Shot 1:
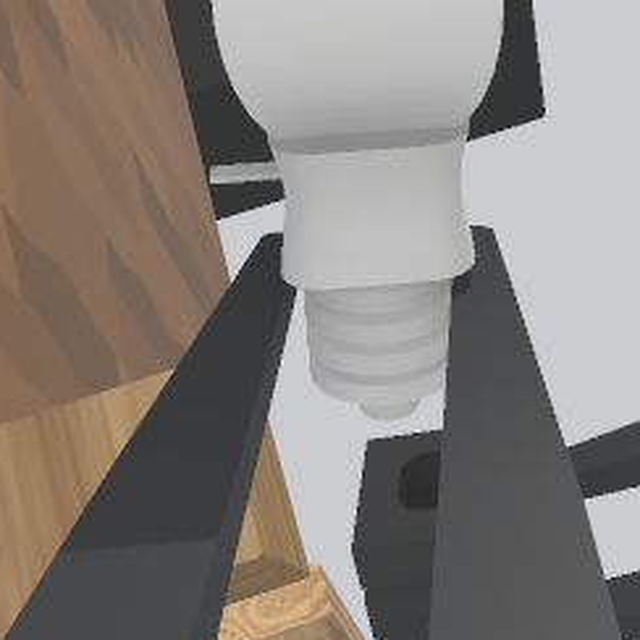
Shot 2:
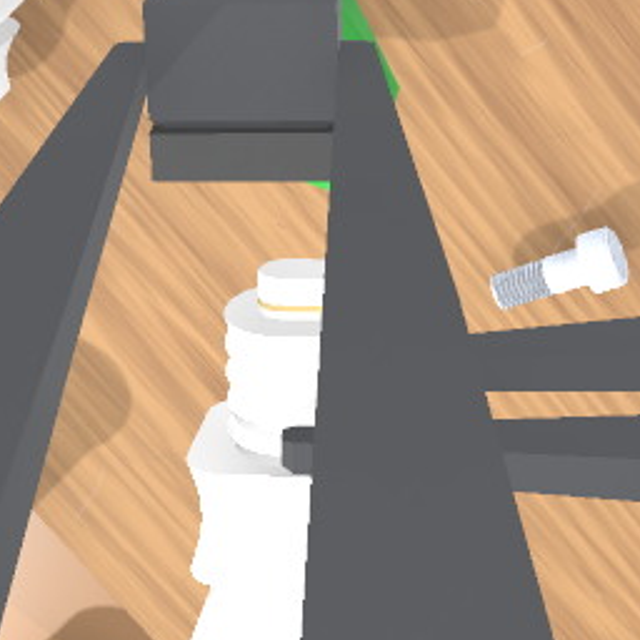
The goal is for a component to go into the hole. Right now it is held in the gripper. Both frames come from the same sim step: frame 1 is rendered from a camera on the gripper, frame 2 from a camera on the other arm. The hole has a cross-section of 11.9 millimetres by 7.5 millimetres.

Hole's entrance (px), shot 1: (428, 480)
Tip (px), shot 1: (388, 393)
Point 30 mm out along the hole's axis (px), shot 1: (381, 271)
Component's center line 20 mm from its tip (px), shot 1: (377, 243)
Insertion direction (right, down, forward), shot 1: [0.16, 0.91, 0.38]
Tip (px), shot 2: (301, 268)
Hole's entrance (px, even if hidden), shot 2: (252, 151)
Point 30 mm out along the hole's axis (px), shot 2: (258, 363)
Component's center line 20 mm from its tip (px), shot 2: (306, 415)
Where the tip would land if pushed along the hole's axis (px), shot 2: (299, 147)
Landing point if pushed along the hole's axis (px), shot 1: (415, 510)
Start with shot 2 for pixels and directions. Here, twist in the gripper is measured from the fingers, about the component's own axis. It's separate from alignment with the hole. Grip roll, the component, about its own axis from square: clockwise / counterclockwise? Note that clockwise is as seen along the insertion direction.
Counterclockwise
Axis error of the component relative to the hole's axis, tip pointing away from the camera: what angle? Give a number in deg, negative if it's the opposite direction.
8
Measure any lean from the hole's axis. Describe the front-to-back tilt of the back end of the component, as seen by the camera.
Leaning toward the camera
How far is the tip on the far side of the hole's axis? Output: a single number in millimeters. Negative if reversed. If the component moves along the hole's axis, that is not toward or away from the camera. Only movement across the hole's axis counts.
0.8
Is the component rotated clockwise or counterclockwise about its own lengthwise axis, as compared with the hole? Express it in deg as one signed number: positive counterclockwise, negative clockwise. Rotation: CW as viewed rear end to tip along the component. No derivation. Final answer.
6
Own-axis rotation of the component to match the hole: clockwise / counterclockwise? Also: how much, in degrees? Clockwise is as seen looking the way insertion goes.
6 degrees clockwise
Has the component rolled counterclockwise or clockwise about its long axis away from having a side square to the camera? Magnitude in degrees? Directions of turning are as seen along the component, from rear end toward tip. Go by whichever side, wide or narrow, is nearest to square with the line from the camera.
10 degrees counterclockwise
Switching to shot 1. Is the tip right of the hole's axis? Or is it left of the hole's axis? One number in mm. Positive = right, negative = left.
-2.3
